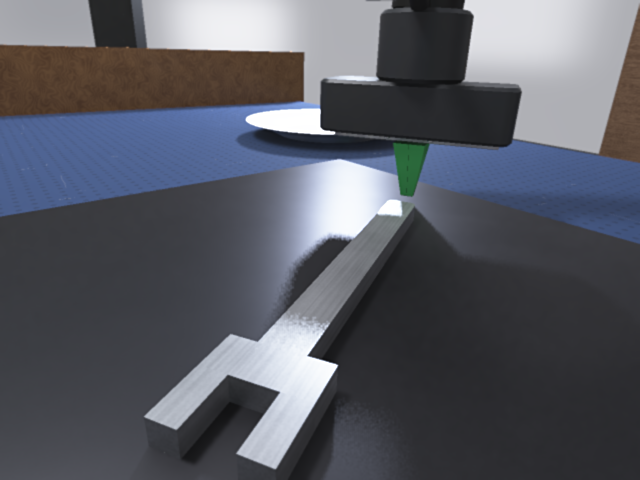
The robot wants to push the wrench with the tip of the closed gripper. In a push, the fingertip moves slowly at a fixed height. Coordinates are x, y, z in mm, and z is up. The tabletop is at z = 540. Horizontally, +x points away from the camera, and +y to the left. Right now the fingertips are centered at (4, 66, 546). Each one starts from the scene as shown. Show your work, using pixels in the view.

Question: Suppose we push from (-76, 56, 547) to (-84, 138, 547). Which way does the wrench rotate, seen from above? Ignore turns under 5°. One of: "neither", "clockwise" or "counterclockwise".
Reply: Center of mass: (340, 287)
Path: (440, 228) to (324, 230)
Looking along the push, its line passes 78 mm right of the center of mass.
Pushing on the right turns it counterclockwise.
Answer: counterclockwise

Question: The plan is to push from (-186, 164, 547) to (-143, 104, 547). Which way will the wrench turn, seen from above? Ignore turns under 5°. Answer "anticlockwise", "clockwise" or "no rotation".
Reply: Center of mass: (340, 287)
Path: (271, 308) to (385, 269)
The line of the push goes through the center of mass.
That leaves almost no lever to turn it.
Answer: no rotation

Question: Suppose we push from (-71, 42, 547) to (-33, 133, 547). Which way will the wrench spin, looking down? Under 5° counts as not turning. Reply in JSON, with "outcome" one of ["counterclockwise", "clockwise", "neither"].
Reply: Center of mass: (340, 287)
Path: (458, 227) to (330, 206)
Looking along the push, its line passes 118 mm right of the center of mass.
Pushing on the right turns it counterclockwise.
Answer: {"outcome": "counterclockwise"}

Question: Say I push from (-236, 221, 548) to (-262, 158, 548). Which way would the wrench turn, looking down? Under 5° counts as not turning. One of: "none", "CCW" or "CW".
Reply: Center of mass: (340, 287)
Path: (104, 375) to (265, 435)
Looking along the push, its line passes 103 mm right of the center of mass.
Pushing on the right turns it counterclockwise.
Answer: CCW

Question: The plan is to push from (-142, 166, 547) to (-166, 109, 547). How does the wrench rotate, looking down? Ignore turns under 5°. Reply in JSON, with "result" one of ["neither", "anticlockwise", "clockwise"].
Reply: Center of mass: (340, 287)
Path: (275, 267) to (382, 291)
Looking along the push, its line passes 5 mm left of the center of mass.
Pushing on the left turns it clockwise.
Answer: {"result": "clockwise"}

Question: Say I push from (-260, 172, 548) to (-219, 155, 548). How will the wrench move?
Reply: Center of mass: (340, 287)
Path: (224, 429) to (286, 351)
The line of the push goes through the center of mass.
That leaves almost no lever to turn it.
Answer: It slides along with almost no turn.

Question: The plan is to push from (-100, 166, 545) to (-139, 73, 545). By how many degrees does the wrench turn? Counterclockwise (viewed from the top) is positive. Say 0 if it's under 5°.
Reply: Center of mass: (340, 287)
Path: (282, 241) to (437, 271)
Looking along the push, its line passes 43 mm left of the center of mass.
Pushing on the left turns it clockwise.
Answer: -27

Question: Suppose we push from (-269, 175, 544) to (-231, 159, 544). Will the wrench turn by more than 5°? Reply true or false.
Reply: Center of mass: (340, 287)
Path: (207, 461) to (272, 377)
The line of the push goes through the center of mass.
That leaves almost no lever to turn it.
Answer: false
